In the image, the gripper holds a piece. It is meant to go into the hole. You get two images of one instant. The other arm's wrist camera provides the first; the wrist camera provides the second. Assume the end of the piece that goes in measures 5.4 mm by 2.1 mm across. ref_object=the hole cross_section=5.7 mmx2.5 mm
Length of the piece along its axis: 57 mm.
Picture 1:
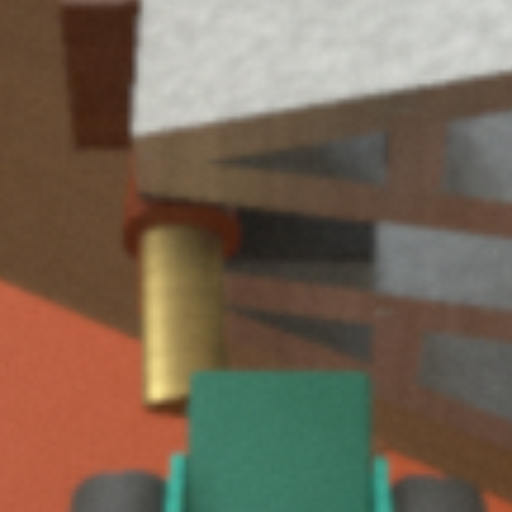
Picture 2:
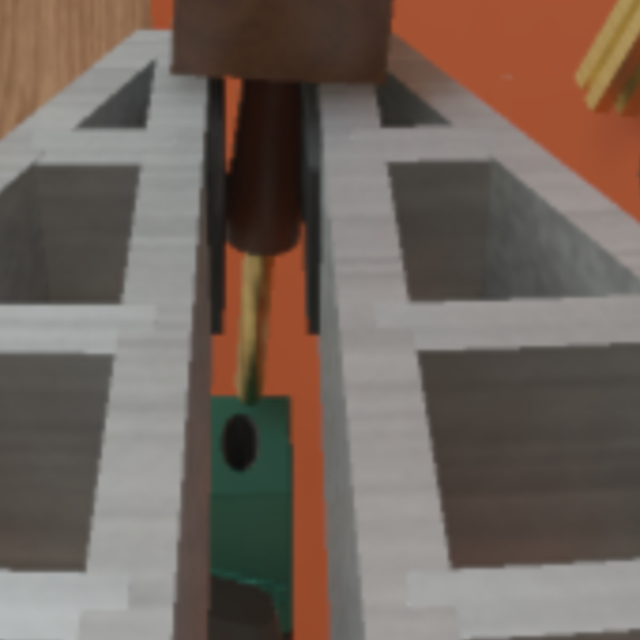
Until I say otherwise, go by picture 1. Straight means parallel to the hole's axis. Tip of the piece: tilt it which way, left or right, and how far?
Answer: 3.3° to the left

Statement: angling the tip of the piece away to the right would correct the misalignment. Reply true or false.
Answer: false

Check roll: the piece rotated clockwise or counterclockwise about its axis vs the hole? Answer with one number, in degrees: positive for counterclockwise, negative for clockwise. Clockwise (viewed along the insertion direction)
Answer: 0.0

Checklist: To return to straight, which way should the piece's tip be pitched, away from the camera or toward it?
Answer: The tip should be pitched 4.0° away from the camera.
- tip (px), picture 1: [185, 406]
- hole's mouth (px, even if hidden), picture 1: [280, 404]
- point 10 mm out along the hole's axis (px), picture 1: [282, 278]
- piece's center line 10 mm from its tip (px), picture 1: [182, 288]
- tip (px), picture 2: [249, 384]
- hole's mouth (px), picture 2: [240, 442]
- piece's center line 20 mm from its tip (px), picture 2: [266, 159]
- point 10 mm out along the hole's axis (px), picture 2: [237, 340]
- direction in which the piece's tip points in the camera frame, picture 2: [-0.07, 0.92, 0.39]
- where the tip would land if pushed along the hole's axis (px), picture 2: [249, 387]
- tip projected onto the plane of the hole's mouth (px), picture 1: [185, 410]

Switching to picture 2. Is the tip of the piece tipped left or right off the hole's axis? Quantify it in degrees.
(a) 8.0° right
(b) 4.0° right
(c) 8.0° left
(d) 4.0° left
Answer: d

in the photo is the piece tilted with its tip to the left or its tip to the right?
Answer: left
